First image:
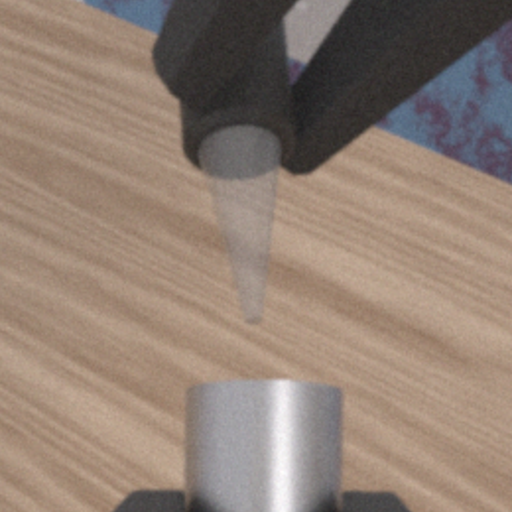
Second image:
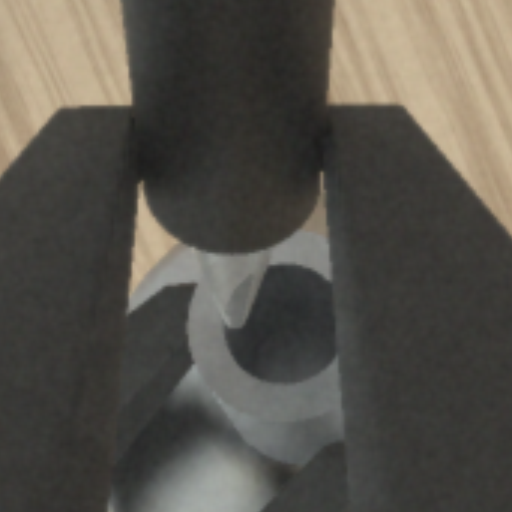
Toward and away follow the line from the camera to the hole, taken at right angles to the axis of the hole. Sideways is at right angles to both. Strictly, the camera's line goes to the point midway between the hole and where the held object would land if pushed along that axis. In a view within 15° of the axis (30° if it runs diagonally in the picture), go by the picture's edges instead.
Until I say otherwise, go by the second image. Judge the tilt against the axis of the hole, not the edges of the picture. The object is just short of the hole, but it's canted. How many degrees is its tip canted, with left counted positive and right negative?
+11.0°
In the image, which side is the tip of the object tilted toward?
Left
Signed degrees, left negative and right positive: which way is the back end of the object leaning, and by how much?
+11.0°
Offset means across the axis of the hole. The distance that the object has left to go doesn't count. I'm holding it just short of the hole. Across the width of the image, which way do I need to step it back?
To the right.
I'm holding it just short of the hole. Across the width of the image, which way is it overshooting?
To the left.
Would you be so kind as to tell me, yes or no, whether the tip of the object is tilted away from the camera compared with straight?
No
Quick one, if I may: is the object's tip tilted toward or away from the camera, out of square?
Toward
